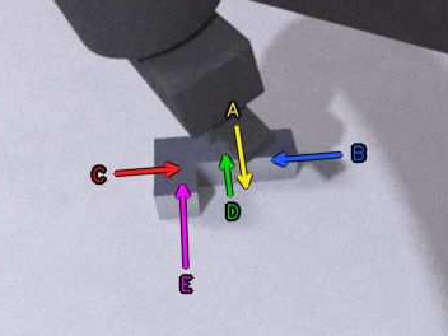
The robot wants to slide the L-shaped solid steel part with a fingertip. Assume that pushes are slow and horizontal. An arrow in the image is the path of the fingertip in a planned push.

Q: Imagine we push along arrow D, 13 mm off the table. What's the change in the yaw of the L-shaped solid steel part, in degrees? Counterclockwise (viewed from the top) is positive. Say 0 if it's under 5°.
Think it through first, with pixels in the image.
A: The push goes from (230, 194) to (225, 156).
In the image, it goes mostly up.
The center of mass is at (215, 165).
The push's line passes right of the center of mass.
Pushing up, right of the center of mass, turns it counterclockwise.
Answer: 15
